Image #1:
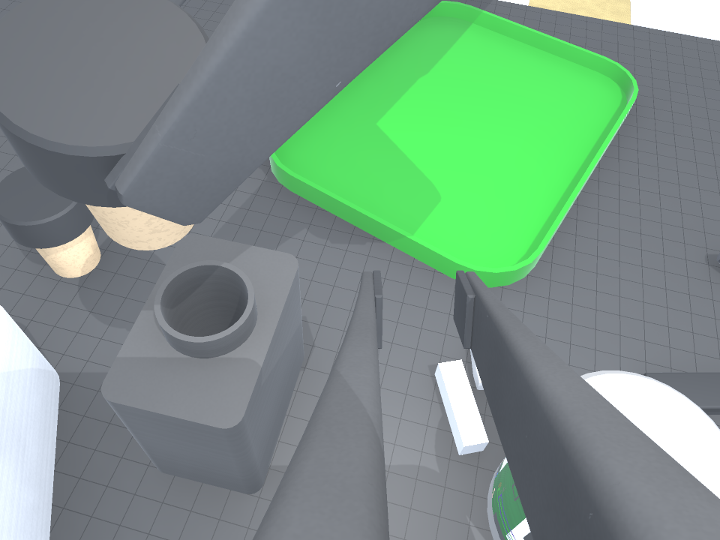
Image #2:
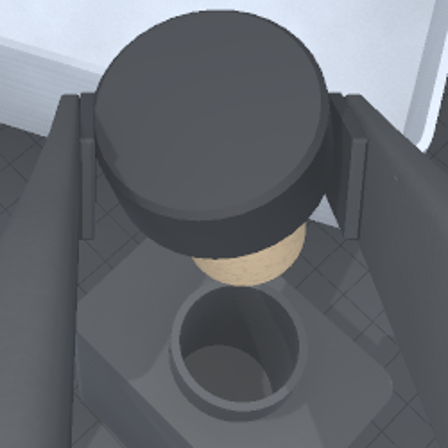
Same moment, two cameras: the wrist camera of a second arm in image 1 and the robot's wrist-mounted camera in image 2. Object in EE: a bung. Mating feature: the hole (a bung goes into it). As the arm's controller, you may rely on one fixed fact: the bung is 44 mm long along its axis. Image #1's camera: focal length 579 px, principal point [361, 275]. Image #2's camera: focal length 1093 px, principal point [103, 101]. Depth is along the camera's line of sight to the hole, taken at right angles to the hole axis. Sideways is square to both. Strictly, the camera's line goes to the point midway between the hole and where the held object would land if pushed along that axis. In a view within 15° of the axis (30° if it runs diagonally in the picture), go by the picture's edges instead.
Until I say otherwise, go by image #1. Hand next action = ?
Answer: Swing the bung's upper end 13 deg away from the viewer, pivoting on its lower end. Shift the bung 5.8 mm to the right and 4.2 mm away from the viewer. Then guide it straight in.
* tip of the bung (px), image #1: [149, 207]
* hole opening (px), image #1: [204, 299]
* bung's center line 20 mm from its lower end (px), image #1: [131, 153]
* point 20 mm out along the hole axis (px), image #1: [192, 257]
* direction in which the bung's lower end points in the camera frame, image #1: [-0.16, 0.40, 0.90]
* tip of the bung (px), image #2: [244, 228]
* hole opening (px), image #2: [239, 342]
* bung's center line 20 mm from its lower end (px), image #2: [228, 179]
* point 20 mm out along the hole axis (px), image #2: [249, 311]
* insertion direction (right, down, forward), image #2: [0.01, 0.49, 0.87]
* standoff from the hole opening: 46.1 mm
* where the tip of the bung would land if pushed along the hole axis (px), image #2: [221, 313]
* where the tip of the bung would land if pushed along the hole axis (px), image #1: [188, 317]
